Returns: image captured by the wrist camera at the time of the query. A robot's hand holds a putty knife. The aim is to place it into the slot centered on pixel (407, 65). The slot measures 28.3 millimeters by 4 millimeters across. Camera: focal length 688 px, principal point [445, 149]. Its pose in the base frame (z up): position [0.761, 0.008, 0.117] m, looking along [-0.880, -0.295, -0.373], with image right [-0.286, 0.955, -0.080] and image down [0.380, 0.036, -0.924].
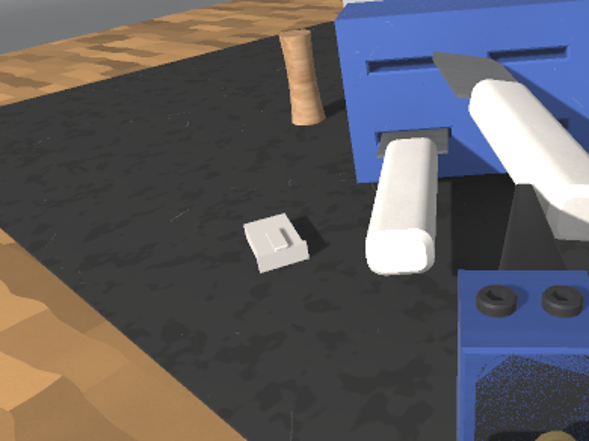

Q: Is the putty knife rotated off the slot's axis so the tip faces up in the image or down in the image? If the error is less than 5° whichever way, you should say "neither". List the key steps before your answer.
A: Tip at [462, 55]
50 mm back along its center line: [502, 106]
If it were straight, that would be at [465, 97]
The difference has a component of 9.5 px down in the image
At about 3.23 px/mm, that's 9.5 / 3.23 = 2.9 mm
Its rear end leans asin(2.9 / 50) = 3° that way, so its tip points up in the image
Answer: neither

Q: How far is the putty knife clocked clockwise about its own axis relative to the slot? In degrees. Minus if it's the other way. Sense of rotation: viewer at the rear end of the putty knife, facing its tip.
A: +15

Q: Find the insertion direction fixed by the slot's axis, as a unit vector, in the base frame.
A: [-0.96, -0.28, 0.00]

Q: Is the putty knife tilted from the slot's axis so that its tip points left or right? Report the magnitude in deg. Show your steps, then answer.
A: Tip at [462, 55]
50 mm back along its center line: [502, 106]
If it were straight, that would be at [465, 97]
The difference has a component of 36.6 px right
At about 3.39 px/mm, that's 36.6 / 3.39 = 10.8 mm
Its rear end leans asin(10.8 / 50) = 12° that way, so its tip points left
Answer: left, 12°

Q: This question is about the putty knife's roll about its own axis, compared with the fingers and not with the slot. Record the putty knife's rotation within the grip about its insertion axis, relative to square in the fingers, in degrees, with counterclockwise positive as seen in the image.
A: -11°

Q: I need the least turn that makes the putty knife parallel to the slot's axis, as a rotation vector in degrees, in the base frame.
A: [1, -4, -12]

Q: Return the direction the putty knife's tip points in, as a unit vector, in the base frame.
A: [-0.87, -0.48, 0.08]

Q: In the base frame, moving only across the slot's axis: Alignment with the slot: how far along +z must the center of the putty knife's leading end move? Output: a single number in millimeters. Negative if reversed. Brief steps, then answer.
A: Move right ≈ -20.2 mm, along [-0.28, 0.96, -0.08]
Move down in the image ≈ 4.5 mm, along [0.02, -0.08, -1.00]
z: -20.2 × -0.08 + 4.5 × -1.0 = -2.9 mm
Answer: -2.9

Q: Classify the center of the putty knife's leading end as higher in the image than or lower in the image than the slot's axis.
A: higher

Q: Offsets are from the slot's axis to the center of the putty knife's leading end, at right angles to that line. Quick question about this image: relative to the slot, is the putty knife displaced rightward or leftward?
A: It's displaced rightward.

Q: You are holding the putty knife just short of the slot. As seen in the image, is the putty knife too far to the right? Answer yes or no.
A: Yes

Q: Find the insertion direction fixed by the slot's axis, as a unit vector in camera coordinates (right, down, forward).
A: [0.00, -0.37, 0.93]

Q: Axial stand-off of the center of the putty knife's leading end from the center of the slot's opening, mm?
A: 3.1 mm

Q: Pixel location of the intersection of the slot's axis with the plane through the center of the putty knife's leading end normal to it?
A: [406, 67]

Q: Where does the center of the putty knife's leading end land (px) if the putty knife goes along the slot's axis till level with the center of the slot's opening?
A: [462, 53]
